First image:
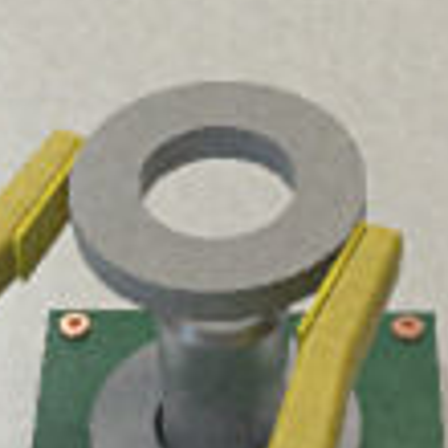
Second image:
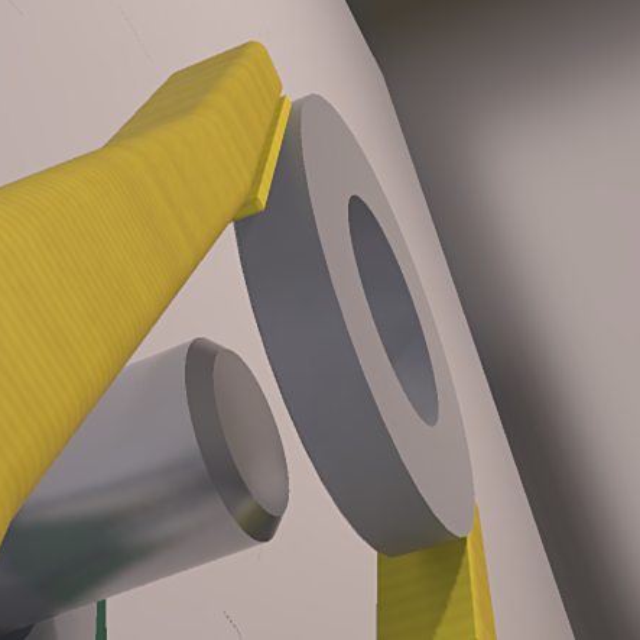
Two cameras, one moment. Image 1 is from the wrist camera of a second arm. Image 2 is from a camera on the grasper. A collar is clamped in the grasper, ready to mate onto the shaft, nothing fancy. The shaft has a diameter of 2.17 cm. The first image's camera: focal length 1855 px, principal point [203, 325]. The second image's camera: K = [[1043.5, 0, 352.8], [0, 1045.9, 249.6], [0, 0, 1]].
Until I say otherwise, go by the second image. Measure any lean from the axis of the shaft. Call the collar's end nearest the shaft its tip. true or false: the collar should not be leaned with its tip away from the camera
true
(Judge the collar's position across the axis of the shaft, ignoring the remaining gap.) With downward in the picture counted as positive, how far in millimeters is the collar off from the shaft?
-6.7 mm
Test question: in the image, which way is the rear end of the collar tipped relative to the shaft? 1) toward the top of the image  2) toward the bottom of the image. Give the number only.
2
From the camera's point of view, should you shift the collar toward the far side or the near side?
The near side
